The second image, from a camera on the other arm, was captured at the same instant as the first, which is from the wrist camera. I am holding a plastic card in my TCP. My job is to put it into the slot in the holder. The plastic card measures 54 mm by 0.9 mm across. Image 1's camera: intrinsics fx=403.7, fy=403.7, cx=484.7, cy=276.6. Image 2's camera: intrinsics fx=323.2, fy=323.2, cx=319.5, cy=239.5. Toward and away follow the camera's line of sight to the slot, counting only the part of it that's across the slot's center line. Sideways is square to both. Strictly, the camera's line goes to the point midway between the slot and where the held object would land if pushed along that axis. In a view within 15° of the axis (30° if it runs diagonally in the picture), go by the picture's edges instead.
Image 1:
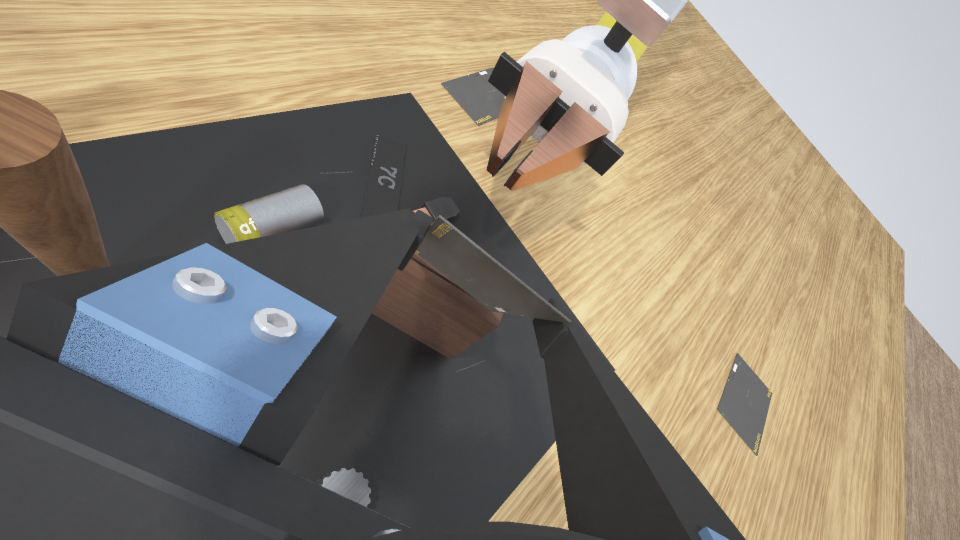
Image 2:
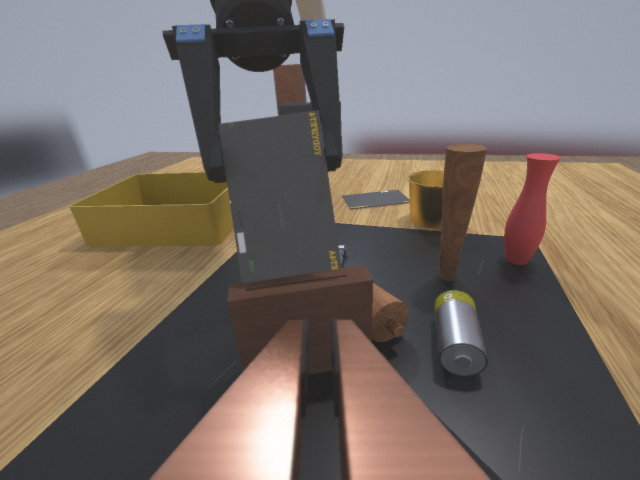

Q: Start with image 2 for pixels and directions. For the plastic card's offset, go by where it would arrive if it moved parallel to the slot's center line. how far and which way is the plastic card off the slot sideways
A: 2.4 mm left
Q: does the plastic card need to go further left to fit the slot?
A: no
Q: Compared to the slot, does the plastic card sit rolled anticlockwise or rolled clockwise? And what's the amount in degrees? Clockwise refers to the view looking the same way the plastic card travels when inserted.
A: clockwise, 5 deg
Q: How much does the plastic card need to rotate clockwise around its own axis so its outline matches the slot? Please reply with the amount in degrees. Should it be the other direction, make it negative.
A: -5
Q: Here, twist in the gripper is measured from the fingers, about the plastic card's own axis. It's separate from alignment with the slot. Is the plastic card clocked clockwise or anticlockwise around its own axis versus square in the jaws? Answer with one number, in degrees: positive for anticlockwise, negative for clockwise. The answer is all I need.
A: -5
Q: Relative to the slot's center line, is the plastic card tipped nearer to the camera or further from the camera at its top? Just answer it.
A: further
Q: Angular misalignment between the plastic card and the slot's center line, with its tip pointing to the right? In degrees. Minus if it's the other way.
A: 2
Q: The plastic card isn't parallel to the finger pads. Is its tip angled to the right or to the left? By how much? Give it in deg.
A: right, 1 deg
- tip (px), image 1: (451, 279)
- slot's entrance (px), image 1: (445, 279)
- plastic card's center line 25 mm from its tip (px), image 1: (462, 278)
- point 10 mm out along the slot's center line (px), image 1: (453, 270)
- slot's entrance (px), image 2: (297, 282)
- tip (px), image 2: (292, 276)
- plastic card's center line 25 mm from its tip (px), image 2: (285, 230)
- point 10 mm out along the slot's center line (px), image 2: (295, 266)
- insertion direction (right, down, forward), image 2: [0.06, 0.89, 0.46]
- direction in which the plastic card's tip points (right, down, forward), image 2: [0.14, 0.99, 0.01]
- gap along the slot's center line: 3.9 mm
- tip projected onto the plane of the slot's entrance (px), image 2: (292, 282)
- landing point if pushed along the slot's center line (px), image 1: (448, 282)
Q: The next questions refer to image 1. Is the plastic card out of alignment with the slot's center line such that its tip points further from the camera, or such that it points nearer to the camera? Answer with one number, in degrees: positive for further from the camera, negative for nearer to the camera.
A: 26
